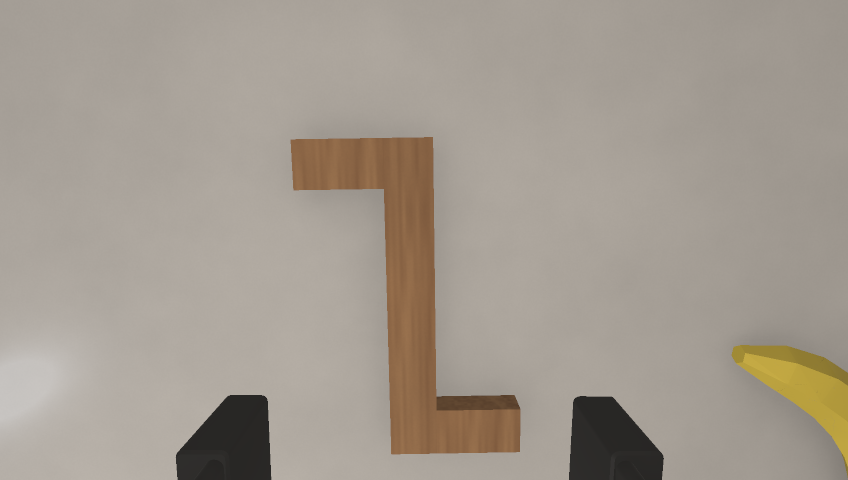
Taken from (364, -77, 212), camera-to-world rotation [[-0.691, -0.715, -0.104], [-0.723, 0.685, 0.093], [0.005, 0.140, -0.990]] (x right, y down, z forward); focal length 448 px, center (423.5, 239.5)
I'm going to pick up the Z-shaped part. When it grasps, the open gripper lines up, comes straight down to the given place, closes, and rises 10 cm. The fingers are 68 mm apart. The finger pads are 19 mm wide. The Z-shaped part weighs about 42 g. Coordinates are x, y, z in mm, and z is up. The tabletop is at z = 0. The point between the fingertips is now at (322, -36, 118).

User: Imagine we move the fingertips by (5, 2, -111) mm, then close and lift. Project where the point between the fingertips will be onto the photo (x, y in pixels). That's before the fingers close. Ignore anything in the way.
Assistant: (412, 298)

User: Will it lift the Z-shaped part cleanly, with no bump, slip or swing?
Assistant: Yes.
